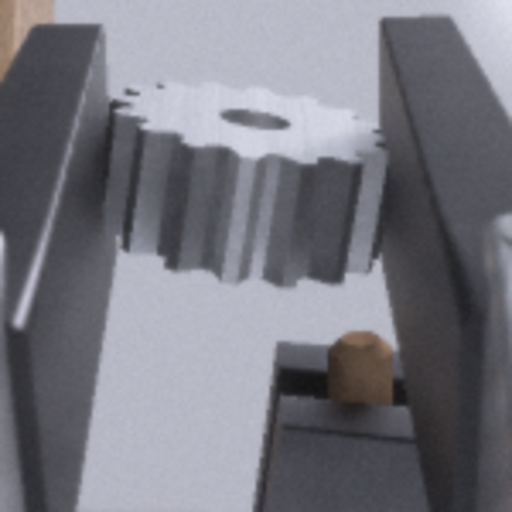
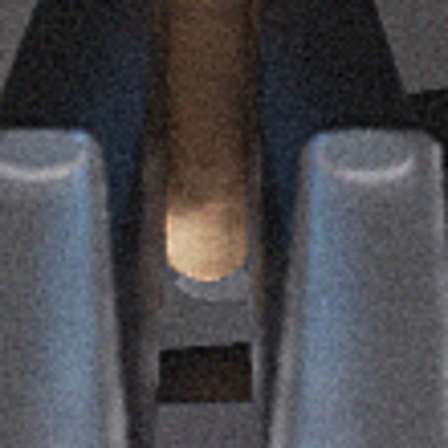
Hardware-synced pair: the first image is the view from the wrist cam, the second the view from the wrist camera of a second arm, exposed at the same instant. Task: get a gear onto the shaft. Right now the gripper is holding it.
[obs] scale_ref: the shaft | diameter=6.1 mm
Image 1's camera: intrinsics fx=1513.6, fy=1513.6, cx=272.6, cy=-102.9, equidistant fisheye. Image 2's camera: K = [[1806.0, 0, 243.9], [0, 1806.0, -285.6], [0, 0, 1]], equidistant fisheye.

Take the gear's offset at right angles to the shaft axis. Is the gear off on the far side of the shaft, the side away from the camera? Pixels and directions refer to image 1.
No
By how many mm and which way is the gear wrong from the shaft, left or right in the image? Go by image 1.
11 mm left
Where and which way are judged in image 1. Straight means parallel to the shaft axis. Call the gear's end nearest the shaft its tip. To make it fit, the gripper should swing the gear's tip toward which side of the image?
Right
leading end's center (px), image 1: x=236, y=235
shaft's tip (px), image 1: x=360, y=338
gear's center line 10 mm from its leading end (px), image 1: x=253, y=131
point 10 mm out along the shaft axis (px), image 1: x=359, y=238
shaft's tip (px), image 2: x=207, y=265
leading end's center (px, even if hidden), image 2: x=215, y=282
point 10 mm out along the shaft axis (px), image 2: x=207, y=360
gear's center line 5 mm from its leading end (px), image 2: x=214, y=331
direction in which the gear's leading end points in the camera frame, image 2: [0.02, -0.98, -0.20]
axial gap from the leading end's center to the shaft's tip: 11 mm
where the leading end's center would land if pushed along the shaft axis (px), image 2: x=215, y=181
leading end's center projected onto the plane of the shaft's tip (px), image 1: x=240, y=344
